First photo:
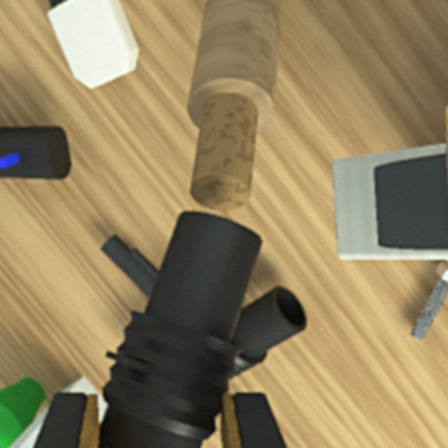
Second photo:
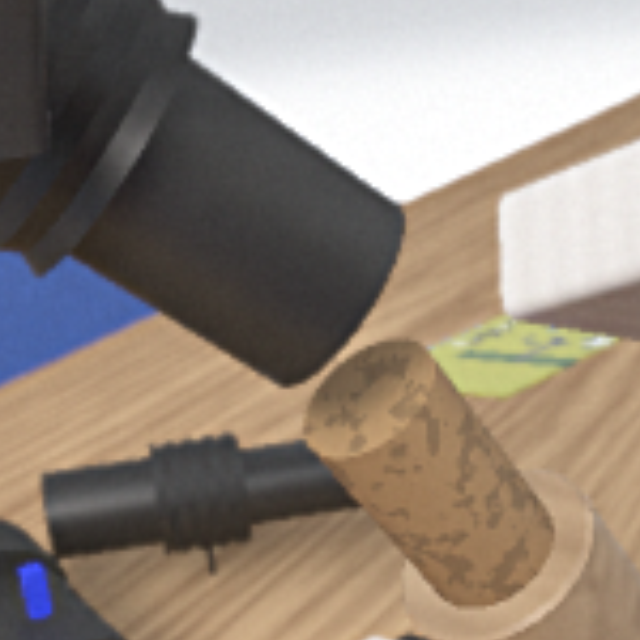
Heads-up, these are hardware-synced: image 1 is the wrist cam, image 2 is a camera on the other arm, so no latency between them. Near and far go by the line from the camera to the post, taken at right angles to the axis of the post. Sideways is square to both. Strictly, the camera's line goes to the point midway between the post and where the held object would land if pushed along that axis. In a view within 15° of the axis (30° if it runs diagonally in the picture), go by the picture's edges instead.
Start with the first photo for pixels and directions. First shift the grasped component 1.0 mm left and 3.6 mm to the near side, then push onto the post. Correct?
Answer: Not yet. That move goes the wrong way. Swing the grasped component's back end 12° right and 19° to the near side, pivoting on its leading end. Shift the grasped component 1.0 mm left and 3.6 mm to the far side. Then guide it straight on.
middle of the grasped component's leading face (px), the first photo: [220, 227]
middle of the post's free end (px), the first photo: [220, 193]
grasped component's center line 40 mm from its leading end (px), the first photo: [157, 412]
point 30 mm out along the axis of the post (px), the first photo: [205, 314]
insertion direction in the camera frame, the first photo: [0.15, -0.85, 0.50]
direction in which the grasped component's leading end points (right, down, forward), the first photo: [0.33, -0.93, 0.18]
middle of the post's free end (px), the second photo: [367, 397]
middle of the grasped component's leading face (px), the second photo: [338, 295]
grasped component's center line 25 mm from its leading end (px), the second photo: [89, 131]
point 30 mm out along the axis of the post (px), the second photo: [175, 158]
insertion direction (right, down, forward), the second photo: [0.54, 0.57, 0.62]
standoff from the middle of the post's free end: 11.3 mm
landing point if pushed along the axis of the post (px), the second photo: [402, 379]
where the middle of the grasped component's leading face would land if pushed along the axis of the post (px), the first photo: [225, 184]
